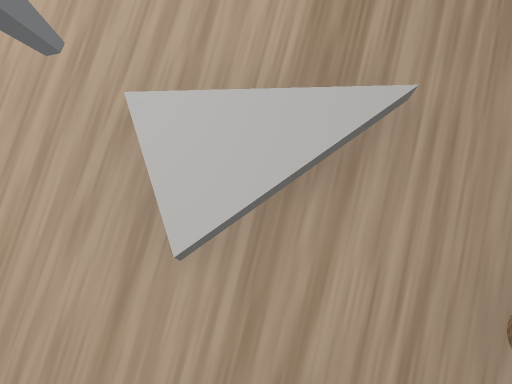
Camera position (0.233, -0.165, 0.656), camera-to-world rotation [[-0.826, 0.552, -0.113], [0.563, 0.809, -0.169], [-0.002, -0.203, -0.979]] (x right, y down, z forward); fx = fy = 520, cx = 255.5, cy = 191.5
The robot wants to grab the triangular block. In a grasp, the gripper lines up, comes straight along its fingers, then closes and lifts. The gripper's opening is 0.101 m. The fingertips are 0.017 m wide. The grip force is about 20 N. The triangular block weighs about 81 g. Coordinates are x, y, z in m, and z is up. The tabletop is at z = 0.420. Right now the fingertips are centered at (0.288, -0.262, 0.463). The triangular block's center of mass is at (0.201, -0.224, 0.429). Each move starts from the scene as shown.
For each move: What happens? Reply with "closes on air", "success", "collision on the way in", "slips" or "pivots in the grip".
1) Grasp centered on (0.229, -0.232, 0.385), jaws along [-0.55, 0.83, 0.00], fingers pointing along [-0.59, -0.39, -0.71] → collision on the way in
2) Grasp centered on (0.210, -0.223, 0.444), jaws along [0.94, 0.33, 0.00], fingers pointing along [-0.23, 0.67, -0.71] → slips
